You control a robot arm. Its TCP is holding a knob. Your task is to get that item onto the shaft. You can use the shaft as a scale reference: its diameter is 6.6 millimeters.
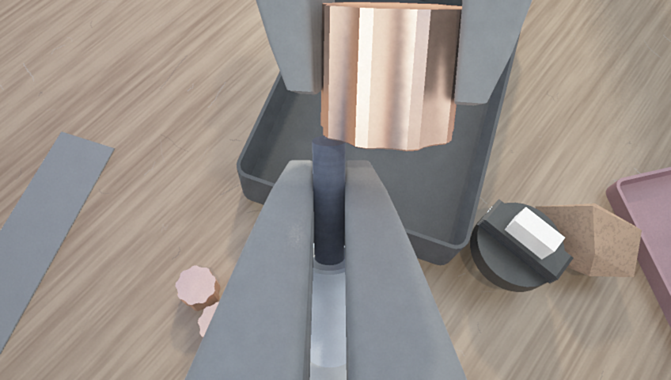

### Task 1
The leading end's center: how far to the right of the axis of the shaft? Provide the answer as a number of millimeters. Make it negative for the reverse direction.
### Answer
11.1
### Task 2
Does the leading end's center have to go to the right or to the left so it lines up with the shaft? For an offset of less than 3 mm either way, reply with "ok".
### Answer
Left
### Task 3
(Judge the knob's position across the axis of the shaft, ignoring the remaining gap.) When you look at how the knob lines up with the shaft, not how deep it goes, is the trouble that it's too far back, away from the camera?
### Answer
No
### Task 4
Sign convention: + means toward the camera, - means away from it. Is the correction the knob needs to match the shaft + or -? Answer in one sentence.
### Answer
The correction is -.
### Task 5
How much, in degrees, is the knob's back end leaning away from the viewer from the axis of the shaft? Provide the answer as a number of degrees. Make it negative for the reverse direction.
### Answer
2.0
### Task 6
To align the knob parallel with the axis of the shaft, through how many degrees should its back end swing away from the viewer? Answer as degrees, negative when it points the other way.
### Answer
-2.0
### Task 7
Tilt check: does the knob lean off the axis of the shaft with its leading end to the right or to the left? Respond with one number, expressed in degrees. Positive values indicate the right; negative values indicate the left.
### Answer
-1.1
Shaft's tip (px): [328, 140]
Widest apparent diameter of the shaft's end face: 33 px
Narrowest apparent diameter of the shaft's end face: 11 px
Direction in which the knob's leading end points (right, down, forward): [-0.02, 0.93, 0.38]
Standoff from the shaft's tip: 2.8 mm
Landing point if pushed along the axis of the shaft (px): [385, 144]
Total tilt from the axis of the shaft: 2.2°
